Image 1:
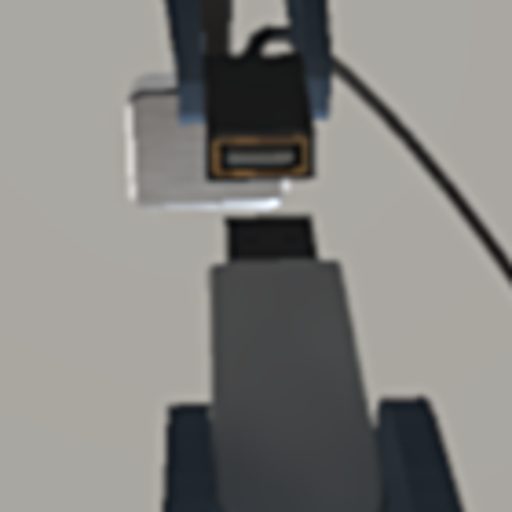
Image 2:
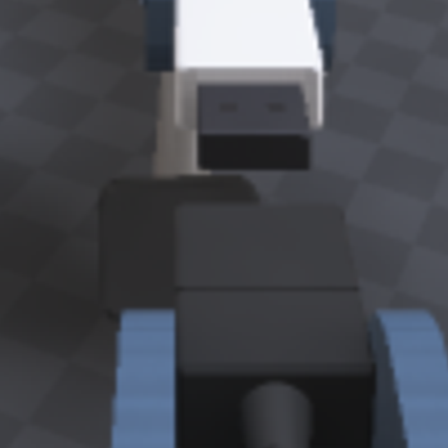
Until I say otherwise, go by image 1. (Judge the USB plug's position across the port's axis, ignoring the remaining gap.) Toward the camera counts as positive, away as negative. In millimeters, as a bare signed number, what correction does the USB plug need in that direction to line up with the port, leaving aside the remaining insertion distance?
2.9
